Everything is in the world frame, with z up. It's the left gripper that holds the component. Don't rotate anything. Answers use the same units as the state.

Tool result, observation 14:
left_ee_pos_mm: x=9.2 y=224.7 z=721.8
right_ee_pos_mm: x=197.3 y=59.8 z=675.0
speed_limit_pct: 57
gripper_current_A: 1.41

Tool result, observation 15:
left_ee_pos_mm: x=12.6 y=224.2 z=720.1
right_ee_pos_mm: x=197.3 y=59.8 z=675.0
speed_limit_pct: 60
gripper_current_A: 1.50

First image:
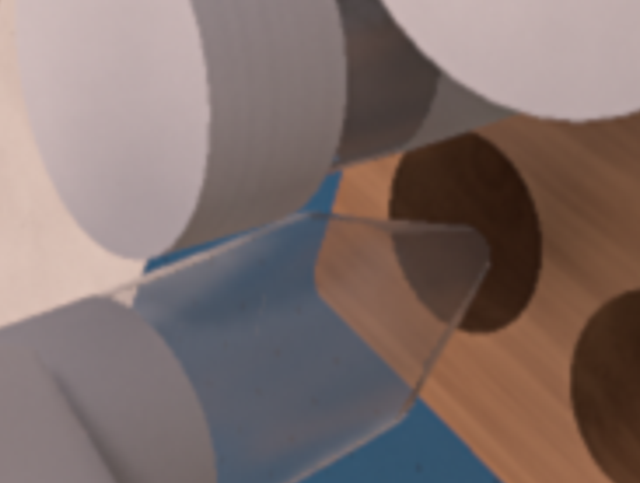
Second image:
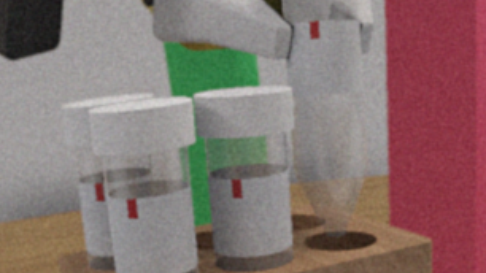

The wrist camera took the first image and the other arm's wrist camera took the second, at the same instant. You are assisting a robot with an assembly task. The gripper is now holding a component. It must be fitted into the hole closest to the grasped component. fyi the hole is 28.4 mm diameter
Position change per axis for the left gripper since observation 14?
x=3.4 y=-0.5 z=-1.7
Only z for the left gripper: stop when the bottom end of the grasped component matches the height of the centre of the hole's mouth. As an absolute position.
x=12.6 y=224.2 z=718.5
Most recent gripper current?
1.50 A
